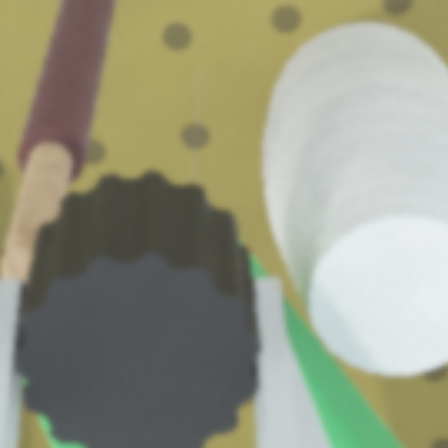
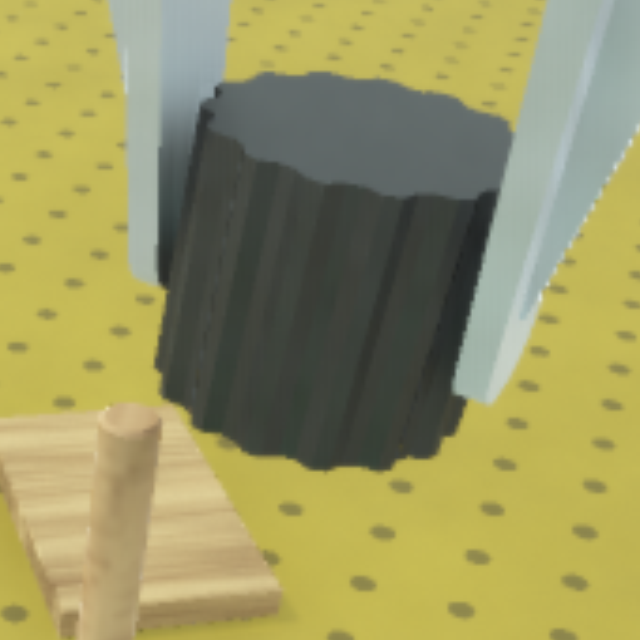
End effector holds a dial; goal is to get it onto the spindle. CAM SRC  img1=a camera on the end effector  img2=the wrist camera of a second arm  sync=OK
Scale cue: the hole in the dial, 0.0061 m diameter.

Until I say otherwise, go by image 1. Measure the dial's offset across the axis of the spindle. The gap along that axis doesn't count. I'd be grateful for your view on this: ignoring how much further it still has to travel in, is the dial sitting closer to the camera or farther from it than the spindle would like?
closer
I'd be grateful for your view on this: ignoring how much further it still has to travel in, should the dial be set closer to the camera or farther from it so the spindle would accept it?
farther
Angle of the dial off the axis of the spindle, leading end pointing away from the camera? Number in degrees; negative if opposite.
2
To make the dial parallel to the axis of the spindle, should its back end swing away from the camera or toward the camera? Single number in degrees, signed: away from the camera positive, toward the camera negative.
2
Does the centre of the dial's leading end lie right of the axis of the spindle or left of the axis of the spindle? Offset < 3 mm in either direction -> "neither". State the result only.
Right
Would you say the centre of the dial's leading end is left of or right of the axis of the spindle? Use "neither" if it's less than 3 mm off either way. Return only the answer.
Right
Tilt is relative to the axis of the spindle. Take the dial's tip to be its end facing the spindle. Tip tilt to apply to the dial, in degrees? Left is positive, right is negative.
-2°
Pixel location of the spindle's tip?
[24, 269]
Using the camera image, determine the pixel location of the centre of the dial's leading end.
[140, 272]
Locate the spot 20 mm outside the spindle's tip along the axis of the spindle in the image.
[3, 357]
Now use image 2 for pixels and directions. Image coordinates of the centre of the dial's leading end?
[305, 390]
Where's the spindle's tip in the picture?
[131, 416]
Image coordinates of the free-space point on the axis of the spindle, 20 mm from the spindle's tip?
[157, 193]
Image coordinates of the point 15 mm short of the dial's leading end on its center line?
[350, 214]
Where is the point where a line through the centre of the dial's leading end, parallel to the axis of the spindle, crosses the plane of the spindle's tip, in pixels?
[292, 452]
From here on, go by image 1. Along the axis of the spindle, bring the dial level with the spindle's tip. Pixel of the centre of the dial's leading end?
[142, 248]
